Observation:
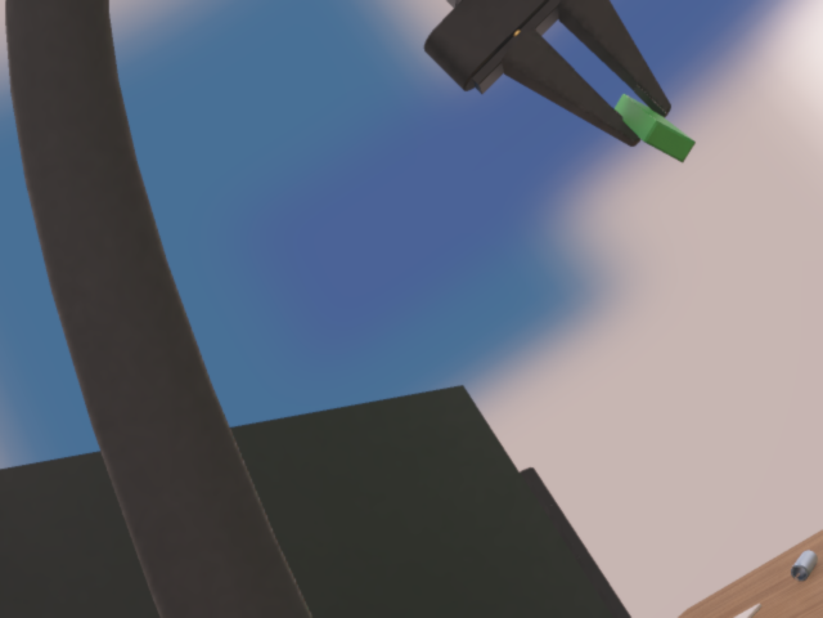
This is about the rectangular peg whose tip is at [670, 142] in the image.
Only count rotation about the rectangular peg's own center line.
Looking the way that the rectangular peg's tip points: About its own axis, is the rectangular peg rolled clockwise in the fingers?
yes
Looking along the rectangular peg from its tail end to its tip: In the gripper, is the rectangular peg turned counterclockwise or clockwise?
clockwise
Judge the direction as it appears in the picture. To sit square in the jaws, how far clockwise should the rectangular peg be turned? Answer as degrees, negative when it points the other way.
19
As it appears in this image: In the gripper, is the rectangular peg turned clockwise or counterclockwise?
counterclockwise
